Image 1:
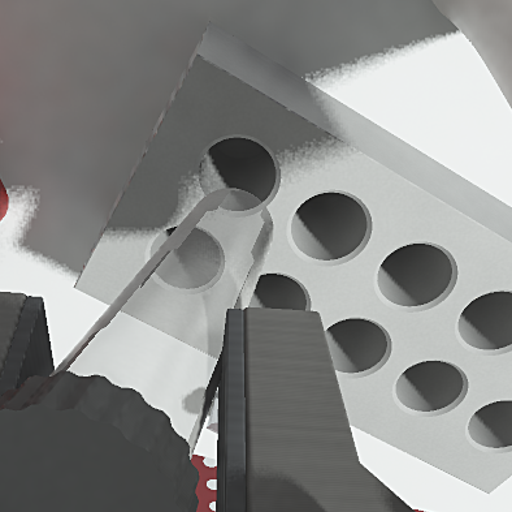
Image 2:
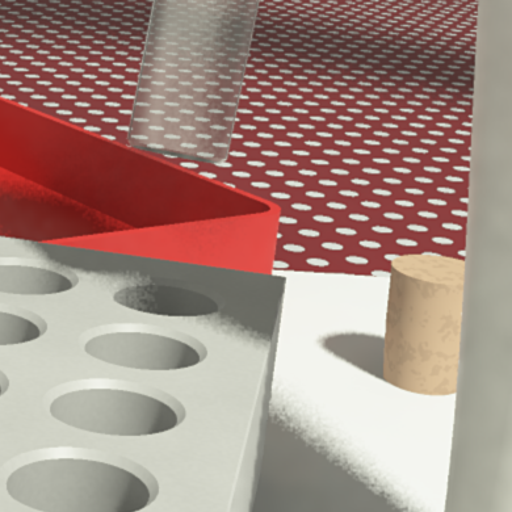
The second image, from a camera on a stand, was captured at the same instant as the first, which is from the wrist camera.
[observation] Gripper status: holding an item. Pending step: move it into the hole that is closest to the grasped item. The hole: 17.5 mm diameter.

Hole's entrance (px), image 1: (237, 177)
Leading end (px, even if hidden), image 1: (232, 228)
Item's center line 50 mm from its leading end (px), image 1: (164, 343)
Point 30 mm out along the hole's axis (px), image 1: (231, 237)
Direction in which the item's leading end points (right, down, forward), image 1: [0.21, -0.39, 0.90]
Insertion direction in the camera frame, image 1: [0.08, -0.53, 0.84]
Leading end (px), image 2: (175, 154)
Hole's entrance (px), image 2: (166, 296)
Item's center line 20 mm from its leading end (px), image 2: (200, 30)
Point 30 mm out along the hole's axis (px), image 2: (185, 119)
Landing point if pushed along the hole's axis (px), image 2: (160, 296)
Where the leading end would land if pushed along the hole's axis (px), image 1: (236, 181)

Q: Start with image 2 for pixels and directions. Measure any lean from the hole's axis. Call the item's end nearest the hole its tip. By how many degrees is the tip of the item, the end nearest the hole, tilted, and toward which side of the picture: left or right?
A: 5° to the left

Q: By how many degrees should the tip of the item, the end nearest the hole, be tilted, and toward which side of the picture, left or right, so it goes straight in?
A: 5° to the right

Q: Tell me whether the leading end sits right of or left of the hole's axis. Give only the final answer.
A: Left

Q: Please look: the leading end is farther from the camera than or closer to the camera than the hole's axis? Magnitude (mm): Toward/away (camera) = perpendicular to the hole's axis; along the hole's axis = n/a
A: Closer, 0.3 mm

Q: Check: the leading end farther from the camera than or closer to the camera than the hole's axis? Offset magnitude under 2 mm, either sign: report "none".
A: none

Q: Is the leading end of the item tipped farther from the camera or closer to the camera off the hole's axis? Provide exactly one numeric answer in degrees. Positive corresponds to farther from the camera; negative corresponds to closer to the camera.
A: -11

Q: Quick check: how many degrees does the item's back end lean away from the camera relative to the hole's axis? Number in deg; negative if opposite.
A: 11
